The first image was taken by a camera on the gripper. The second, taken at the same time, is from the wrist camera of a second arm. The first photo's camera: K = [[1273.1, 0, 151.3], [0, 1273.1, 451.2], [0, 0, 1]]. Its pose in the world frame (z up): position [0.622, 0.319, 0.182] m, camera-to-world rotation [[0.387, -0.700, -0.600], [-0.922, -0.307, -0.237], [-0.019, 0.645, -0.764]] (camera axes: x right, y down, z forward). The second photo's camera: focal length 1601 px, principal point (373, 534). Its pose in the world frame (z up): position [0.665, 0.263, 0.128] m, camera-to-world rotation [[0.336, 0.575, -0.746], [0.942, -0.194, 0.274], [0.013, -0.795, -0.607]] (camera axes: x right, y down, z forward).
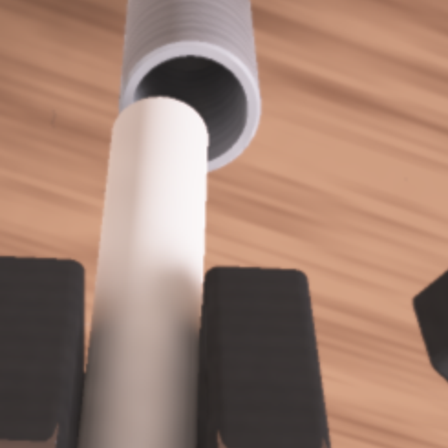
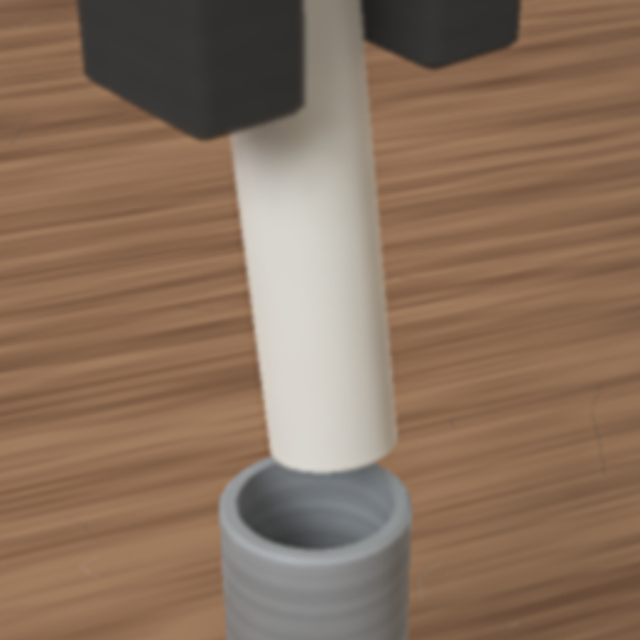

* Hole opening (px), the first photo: (189, 111)
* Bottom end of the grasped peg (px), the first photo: (159, 137)
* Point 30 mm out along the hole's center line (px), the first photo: (190, 257)
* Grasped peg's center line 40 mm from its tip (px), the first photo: (139, 418)
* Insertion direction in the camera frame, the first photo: [0.02, -0.64, 0.76]
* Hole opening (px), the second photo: (315, 501)
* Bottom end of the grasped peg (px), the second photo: (334, 442)
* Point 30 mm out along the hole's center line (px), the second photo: (311, 149)
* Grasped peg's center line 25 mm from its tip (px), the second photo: (300, 133)
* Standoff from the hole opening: 4 mm
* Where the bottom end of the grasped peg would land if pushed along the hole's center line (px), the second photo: (334, 478)
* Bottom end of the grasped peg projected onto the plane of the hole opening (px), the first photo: (160, 123)
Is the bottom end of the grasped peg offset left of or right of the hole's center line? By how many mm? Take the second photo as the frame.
Right, 2 mm
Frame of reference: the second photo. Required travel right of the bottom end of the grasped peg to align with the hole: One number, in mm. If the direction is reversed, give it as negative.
-2
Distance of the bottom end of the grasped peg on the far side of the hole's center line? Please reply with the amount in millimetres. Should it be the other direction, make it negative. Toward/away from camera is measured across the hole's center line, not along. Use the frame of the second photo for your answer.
3
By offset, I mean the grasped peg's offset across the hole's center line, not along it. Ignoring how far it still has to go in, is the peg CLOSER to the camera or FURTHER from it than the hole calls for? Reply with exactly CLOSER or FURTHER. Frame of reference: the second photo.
FURTHER
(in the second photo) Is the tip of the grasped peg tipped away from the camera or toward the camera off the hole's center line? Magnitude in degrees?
Toward, 8.9°
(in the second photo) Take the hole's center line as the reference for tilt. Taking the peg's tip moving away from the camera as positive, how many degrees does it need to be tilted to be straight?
8.9°
